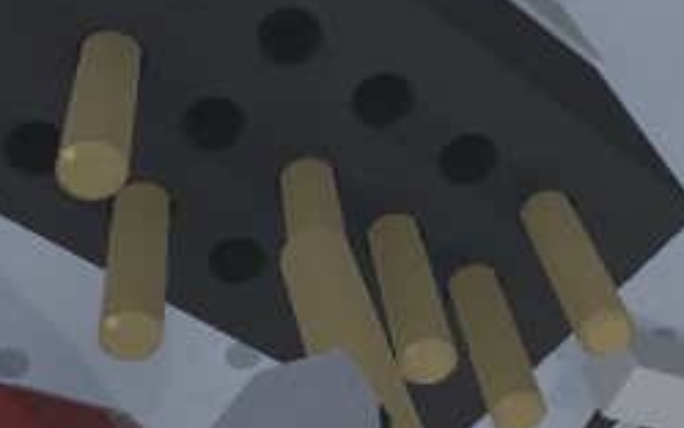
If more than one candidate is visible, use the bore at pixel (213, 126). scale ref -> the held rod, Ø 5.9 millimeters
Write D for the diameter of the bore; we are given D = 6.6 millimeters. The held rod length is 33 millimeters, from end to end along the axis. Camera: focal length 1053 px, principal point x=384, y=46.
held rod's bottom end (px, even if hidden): x=313, y=251
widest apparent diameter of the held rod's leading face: 52 px
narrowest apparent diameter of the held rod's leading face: 42 px
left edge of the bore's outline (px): x=182, y=129
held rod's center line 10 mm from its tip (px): x=339, y=325
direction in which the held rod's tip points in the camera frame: [-0.26, -0.39, 0.88]

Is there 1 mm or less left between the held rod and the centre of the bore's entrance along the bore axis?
no
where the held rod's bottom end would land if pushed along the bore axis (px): x=290, y=103
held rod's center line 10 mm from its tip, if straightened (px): x=325, y=331

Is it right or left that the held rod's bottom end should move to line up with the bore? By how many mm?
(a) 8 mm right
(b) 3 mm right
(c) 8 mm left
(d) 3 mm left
c

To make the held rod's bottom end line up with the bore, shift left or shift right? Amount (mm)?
left, 8 mm

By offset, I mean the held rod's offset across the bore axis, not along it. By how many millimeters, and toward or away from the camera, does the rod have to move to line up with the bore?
2 mm away from the camera.

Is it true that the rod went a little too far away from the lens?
No

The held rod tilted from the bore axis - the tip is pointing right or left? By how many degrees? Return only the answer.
left, 6°
